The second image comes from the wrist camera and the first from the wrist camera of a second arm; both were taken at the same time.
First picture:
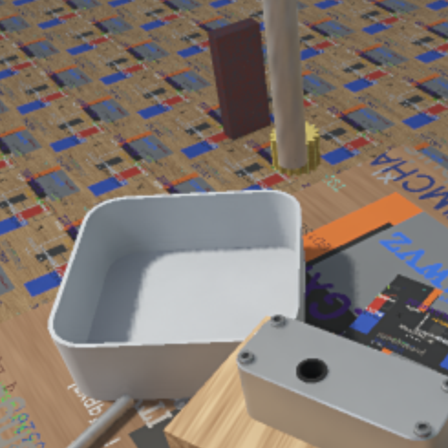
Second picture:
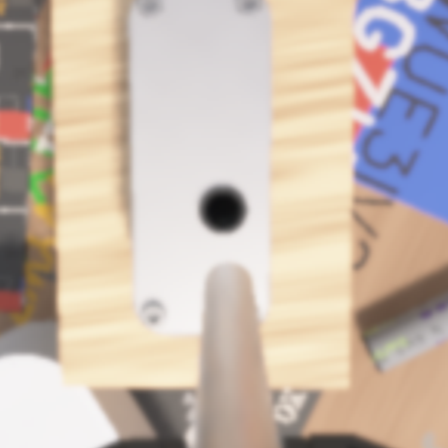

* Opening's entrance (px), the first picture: (311, 369)
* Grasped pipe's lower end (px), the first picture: (293, 161)
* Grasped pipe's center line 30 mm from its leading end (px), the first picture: (283, 49)
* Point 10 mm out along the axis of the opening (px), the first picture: (310, 351)
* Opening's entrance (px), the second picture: (222, 210)
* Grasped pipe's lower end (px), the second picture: (228, 286)
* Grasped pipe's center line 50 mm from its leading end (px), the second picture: (232, 376)
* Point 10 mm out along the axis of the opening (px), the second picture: (223, 216)
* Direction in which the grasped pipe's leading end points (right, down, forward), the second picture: [0.06, -0.14, 0.99]
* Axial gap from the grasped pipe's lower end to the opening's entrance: 87.9 mm
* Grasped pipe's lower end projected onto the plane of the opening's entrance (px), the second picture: (225, 210)
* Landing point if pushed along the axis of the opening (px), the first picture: (310, 370)
